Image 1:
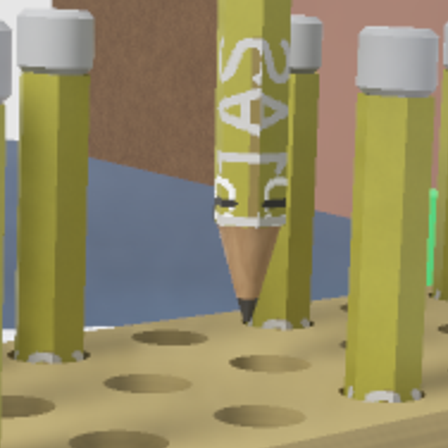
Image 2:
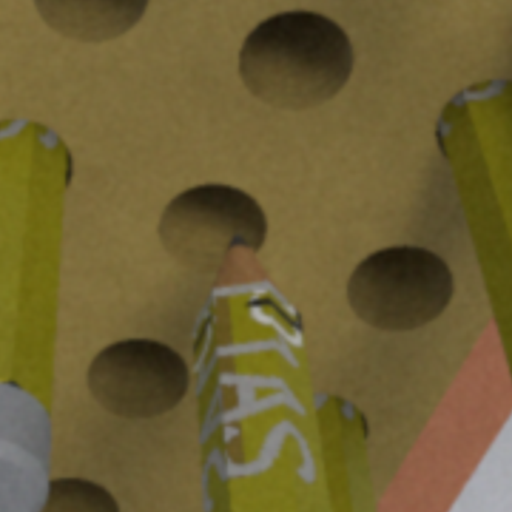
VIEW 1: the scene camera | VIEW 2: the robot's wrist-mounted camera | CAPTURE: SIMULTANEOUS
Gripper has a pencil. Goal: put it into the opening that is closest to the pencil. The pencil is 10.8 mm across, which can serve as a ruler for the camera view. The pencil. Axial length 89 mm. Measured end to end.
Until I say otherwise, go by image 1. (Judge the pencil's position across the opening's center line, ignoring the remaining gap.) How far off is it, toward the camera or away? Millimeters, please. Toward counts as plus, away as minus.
+2 mm

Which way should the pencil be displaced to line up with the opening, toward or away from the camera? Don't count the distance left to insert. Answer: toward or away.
away

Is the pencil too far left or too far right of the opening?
left
